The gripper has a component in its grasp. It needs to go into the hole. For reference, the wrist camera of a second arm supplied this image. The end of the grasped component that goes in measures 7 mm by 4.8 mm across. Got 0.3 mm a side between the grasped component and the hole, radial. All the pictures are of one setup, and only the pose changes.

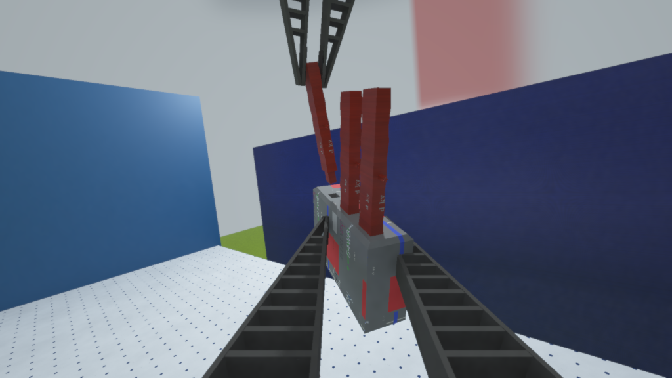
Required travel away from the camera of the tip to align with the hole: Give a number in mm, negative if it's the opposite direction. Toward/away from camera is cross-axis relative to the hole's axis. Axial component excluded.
-2.8
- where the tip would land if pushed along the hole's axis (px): (331, 194)
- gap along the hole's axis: 8.3 mm

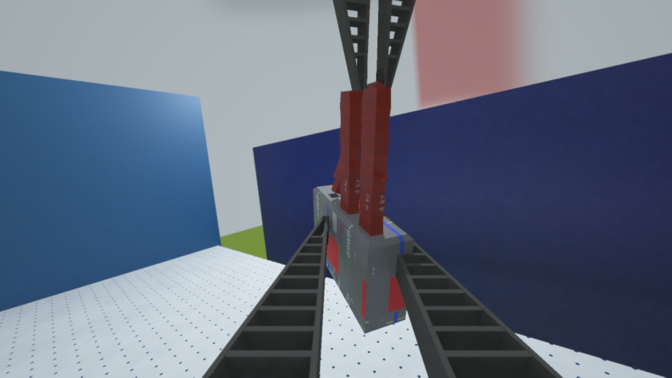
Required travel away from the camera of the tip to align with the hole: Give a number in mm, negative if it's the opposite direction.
3.7
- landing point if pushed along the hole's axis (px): (336, 197)
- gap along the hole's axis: 3.3 mm

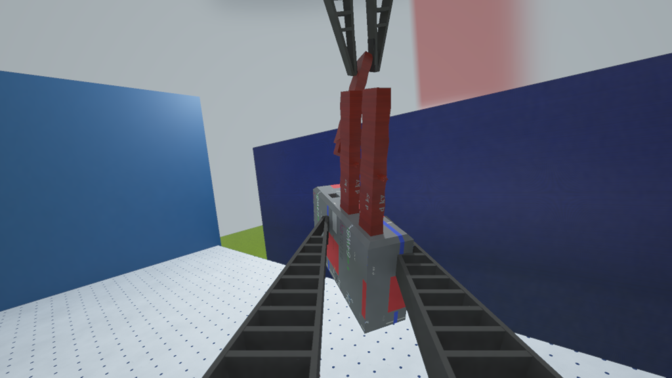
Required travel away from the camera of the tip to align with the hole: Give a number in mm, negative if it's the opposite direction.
-2.6
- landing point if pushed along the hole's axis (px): (338, 194)
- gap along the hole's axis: 26.9 mm

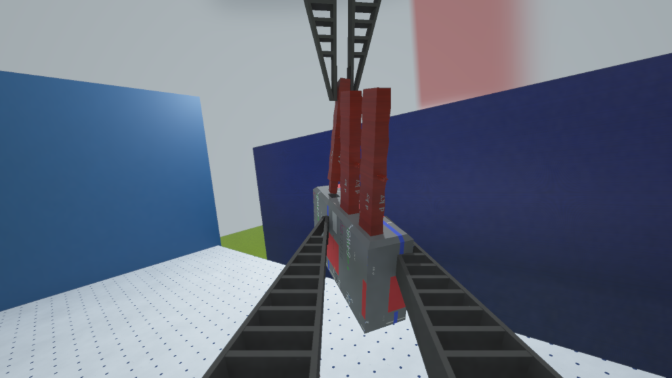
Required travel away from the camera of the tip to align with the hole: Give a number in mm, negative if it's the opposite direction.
-3.2
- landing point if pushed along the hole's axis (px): (332, 193)
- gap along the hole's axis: 0.9 mm

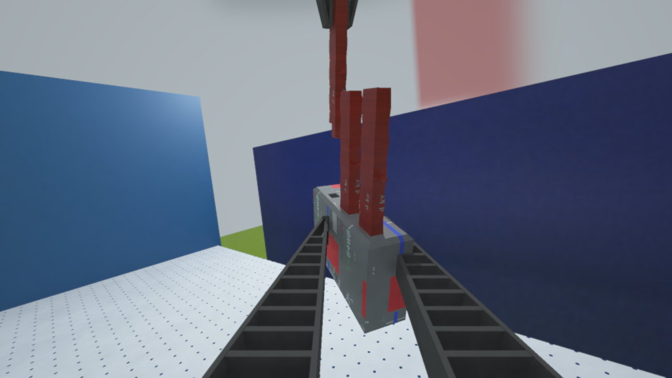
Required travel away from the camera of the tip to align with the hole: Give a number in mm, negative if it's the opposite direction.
-2.0
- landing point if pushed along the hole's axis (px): (337, 194)
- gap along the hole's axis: 37.6 mm

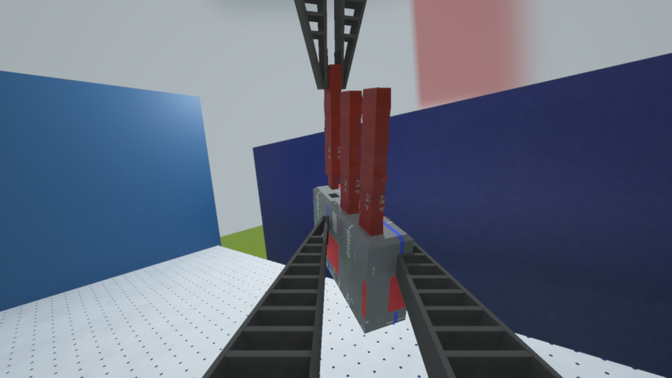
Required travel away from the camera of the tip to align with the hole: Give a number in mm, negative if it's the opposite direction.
1.6
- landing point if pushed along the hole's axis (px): (333, 196)
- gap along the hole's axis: 5.7 mm

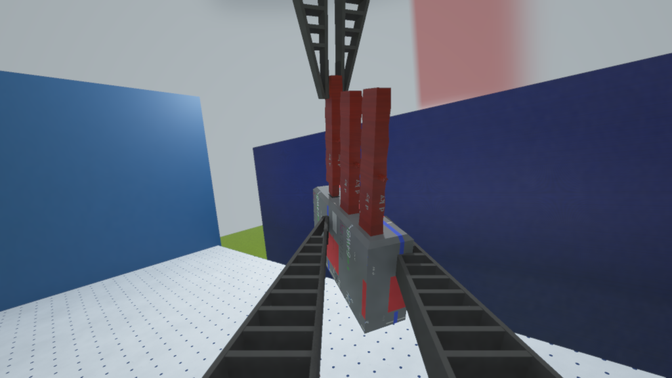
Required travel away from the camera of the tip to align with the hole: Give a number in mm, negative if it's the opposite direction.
0.0
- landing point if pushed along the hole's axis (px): (334, 195)
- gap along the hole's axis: 0.5 mm

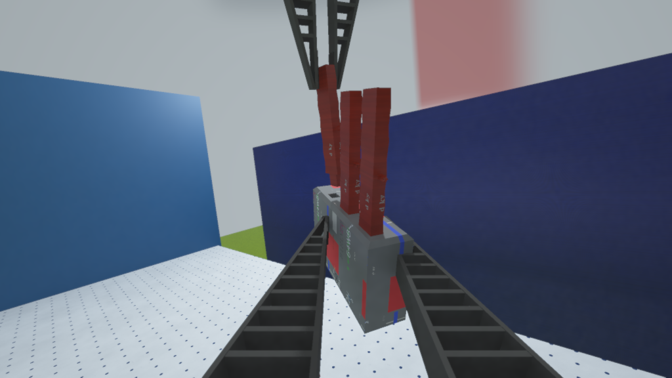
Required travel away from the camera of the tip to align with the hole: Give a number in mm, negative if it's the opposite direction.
-0.9
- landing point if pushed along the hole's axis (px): (336, 194)
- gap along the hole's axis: 6.5 mm
